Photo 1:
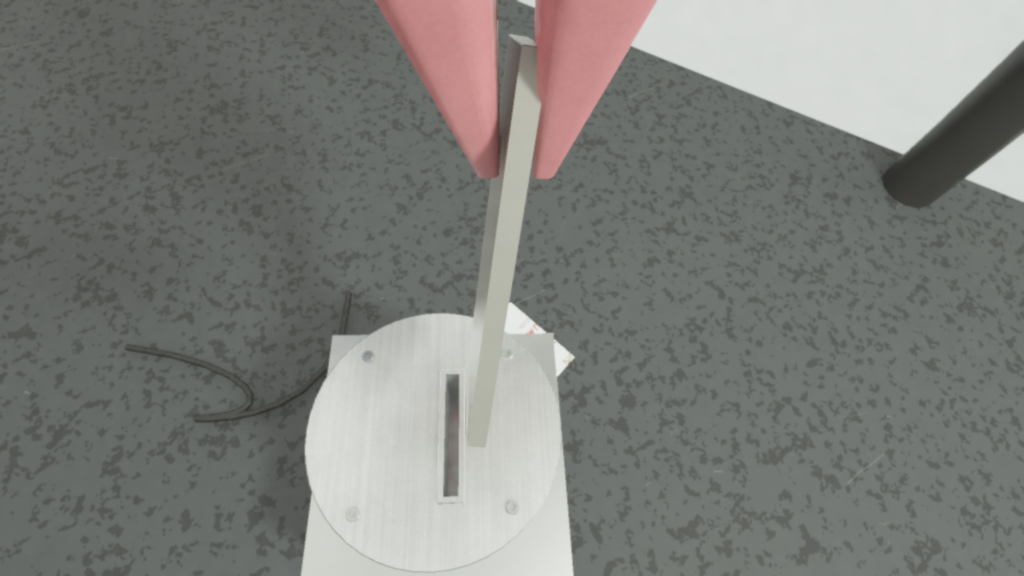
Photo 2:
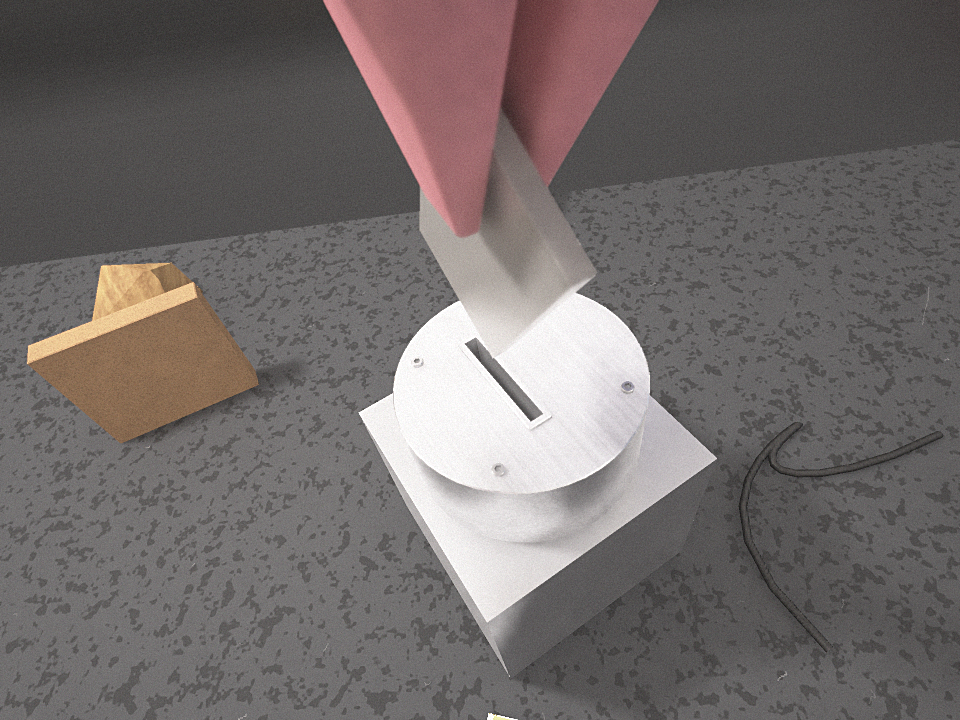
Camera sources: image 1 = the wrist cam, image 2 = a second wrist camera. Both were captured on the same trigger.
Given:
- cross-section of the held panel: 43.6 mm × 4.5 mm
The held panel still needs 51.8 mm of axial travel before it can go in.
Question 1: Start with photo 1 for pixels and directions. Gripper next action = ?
Swing the held panel's back end 5 degrees to the left and 34 degrees toward the bottom of the picture, pivoting on its tip. Turn it 3 degrees anticlockwise, as seen from its back end. Move the held panel 9 mm to the left and 2 mm toward the bottom of the picture. Then slide it straight in.
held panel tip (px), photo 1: [476, 388]
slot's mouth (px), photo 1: [451, 431]
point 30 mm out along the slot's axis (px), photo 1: [448, 413]
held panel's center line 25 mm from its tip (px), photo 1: [487, 313]
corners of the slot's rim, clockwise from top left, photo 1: [445, 374], [459, 373], [458, 496], [442, 497]
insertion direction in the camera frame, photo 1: [-0.08, 0.45, 0.89]
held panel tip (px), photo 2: [462, 290]
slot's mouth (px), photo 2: [501, 376]
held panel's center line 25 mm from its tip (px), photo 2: [470, 267]
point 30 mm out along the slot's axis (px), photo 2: [493, 322]
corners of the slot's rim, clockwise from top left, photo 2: [464, 343], [476, 337], [543, 413], [530, 421]
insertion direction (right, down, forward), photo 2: [0.12, 0.62, 0.78]
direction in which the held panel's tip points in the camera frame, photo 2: [-0.11, 0.11, 0.99]
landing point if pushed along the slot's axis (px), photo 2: [483, 391]
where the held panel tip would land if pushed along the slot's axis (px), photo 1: [476, 426]
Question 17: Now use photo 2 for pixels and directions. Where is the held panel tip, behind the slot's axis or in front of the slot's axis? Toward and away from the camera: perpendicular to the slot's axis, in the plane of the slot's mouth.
in front
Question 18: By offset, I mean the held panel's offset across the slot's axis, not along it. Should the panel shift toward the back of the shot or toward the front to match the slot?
Toward the back
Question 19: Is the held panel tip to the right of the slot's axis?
no
